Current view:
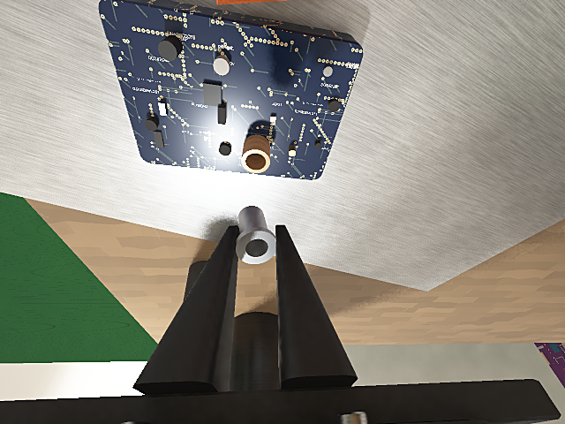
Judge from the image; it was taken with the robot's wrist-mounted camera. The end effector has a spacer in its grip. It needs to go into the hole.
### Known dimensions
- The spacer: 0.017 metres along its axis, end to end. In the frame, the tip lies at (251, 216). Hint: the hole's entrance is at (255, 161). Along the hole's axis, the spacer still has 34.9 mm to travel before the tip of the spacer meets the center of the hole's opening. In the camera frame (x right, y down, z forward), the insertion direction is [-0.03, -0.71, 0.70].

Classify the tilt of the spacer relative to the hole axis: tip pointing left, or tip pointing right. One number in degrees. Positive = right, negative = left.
-8

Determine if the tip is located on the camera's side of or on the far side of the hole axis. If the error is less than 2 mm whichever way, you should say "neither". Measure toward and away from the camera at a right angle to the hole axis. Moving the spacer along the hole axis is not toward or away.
neither

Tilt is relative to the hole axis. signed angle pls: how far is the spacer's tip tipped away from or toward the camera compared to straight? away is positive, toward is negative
+17°

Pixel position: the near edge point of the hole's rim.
(256, 153)

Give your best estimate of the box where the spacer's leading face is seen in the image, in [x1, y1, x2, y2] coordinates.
[238, 205, 263, 227]

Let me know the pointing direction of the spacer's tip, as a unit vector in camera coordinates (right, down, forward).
[-0.20, -0.48, 0.85]

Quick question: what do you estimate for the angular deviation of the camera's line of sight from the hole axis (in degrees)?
36

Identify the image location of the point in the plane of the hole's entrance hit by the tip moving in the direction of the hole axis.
(255, 159)

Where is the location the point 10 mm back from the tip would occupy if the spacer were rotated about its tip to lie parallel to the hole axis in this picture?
(249, 239)
